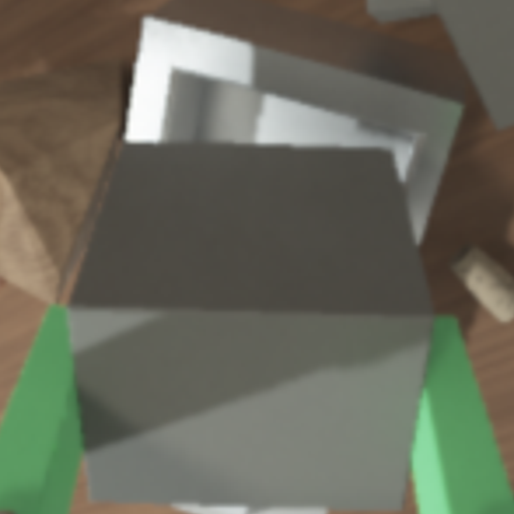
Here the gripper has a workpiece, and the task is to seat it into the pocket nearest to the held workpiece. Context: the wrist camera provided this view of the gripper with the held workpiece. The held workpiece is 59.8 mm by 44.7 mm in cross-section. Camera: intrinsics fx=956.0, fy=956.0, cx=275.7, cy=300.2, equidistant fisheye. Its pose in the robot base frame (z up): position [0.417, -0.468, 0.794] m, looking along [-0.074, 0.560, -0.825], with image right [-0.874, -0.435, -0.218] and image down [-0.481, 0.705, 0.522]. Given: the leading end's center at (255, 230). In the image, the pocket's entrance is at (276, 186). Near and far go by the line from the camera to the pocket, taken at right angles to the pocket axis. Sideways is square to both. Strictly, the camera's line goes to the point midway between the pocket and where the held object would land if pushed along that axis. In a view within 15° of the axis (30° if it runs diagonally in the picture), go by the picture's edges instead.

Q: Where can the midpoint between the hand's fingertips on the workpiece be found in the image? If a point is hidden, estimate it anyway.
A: (251, 348)
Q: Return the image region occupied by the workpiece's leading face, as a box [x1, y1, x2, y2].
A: [126, 141, 390, 311]
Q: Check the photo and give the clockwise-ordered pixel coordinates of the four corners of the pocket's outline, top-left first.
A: (176, 73), (415, 140), (368, 293), (151, 229)
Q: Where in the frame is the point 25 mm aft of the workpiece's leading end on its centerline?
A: (253, 288)
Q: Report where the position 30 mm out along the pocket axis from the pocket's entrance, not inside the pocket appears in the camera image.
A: (247, 242)
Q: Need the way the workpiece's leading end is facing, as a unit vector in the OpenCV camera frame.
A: [0.00, -0.55, 0.84]
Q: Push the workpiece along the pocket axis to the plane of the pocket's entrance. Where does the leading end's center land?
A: (276, 188)
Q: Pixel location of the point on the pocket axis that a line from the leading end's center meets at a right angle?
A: (254, 227)
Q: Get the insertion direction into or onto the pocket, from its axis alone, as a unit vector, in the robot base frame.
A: [0.00, 0.00, -1.00]
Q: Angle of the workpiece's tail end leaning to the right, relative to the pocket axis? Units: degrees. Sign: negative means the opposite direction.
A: 12
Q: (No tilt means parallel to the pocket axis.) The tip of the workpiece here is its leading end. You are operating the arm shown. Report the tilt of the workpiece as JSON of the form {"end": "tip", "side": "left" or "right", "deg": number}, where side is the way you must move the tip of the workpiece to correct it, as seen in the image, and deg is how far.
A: {"end": "tip", "side": "right", "deg": 12}
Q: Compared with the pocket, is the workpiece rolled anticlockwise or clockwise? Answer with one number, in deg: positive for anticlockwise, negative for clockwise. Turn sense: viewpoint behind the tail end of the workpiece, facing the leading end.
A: 10
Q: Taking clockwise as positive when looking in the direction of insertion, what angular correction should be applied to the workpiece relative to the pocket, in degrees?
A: 10°
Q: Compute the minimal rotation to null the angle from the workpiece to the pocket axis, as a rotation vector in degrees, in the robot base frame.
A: [-5, 12, 0]
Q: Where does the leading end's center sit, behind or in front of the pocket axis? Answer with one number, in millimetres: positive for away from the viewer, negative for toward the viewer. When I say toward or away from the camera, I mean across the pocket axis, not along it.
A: 0
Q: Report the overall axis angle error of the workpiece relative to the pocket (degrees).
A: 13
